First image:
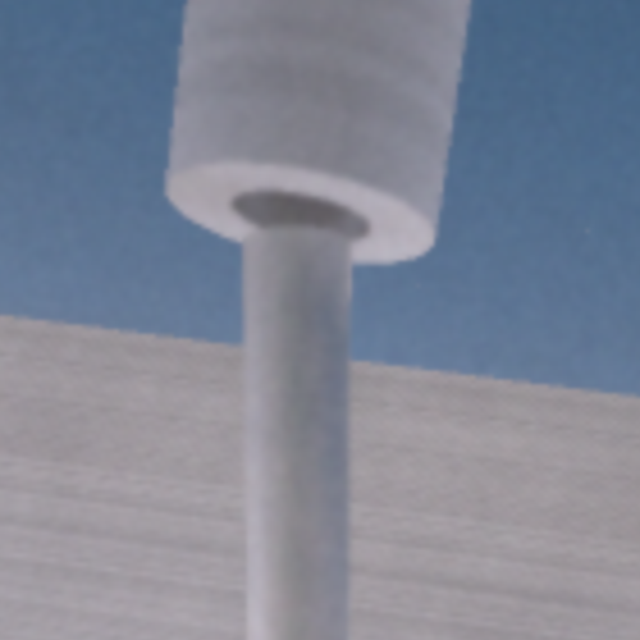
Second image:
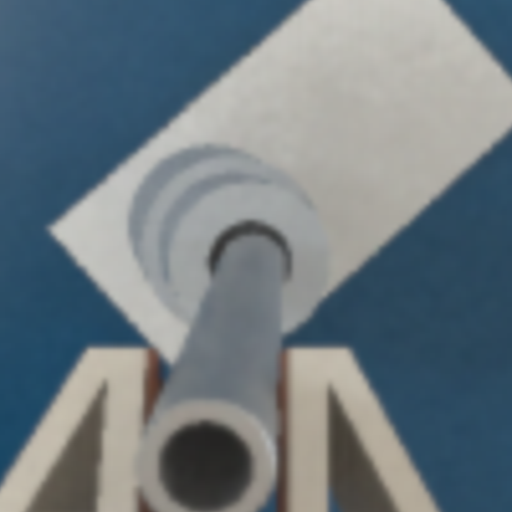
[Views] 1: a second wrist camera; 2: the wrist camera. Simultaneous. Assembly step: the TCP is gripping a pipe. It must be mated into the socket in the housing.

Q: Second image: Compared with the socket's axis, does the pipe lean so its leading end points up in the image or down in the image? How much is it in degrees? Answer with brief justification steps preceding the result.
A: Leading end at (252, 266)
50 mm back along its center line: (241, 316)
If it were straight, that would be at (320, 328)
The difference has a component of 13.2 px up in the image
At about 11.04 px/mm, that's 13.2 / 11.04 = 1.2 mm
Its rear end leans asin(1.2 / 50) = 1° that way, so its leading end points down in the image
Final answer: 1° down
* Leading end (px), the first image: (296, 242)
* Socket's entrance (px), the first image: (301, 217)
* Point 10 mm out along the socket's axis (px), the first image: (281, 371)
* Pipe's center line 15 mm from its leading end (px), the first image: (297, 473)
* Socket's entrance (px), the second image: (250, 262)
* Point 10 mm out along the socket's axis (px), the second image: (261, 272)
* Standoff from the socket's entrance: 1.7 mm
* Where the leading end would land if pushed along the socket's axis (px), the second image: (250, 264)
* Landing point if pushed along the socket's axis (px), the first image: (300, 216)
